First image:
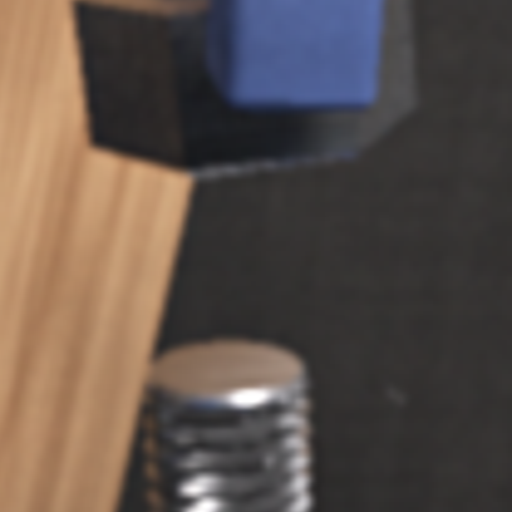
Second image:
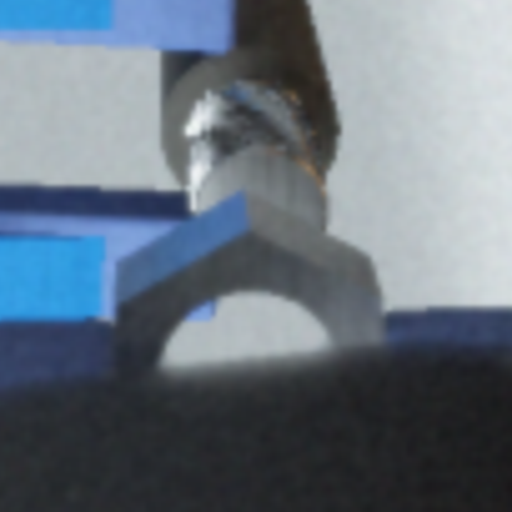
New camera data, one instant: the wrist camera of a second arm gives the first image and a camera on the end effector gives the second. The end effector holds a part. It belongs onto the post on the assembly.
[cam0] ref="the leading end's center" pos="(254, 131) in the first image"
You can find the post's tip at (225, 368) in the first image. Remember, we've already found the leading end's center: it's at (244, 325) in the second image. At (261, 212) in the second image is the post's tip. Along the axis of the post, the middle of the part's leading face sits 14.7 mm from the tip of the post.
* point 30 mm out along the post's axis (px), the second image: (287, 413)
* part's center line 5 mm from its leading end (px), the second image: (247, 354)
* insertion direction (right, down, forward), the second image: [-0.10, -0.34, 0.94]
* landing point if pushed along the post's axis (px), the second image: (236, 236)
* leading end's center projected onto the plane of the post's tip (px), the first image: (258, 377)

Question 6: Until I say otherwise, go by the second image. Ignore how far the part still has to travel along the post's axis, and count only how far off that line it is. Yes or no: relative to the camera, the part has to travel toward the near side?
Yes

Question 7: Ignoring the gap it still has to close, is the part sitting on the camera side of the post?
No

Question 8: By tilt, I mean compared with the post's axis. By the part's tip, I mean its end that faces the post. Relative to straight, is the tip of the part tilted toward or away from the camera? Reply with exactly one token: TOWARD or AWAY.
AWAY

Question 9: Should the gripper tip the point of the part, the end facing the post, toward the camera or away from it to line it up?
Toward the camera

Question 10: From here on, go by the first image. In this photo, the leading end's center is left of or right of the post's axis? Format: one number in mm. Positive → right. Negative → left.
1.9

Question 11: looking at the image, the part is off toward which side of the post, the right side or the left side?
the right side

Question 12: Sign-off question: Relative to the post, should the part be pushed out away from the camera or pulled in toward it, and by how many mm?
Out away from the camera, 1.6 mm

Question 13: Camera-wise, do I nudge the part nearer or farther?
farther
